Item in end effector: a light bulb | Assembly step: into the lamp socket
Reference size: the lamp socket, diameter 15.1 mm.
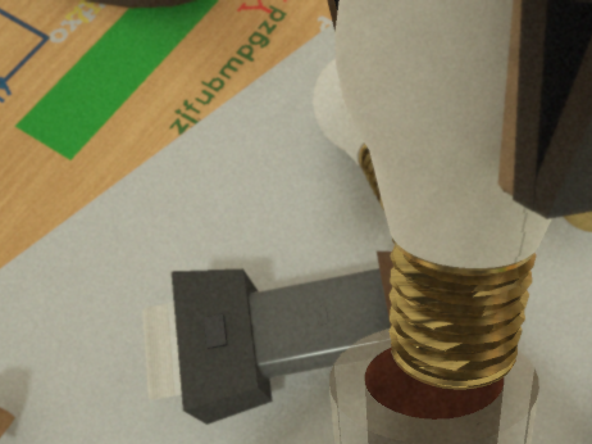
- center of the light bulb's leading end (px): [453, 351]
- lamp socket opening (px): [434, 375]
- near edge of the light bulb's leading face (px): [452, 391]
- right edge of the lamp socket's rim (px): [503, 378]
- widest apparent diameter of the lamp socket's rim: 139 px
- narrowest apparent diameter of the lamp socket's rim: 79 px
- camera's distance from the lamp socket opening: 6.6 cm
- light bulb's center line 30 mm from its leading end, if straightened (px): [468, 30]
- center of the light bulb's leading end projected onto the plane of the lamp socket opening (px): [452, 369]

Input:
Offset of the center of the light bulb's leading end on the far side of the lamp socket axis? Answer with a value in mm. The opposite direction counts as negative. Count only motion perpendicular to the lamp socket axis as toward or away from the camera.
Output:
1.3

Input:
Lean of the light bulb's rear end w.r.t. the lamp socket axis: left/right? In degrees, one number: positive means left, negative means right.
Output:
-2

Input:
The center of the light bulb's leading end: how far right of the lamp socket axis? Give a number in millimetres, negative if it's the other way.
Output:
1.9

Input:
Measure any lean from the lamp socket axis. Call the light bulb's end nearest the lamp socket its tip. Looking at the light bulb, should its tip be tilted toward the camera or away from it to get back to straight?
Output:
toward
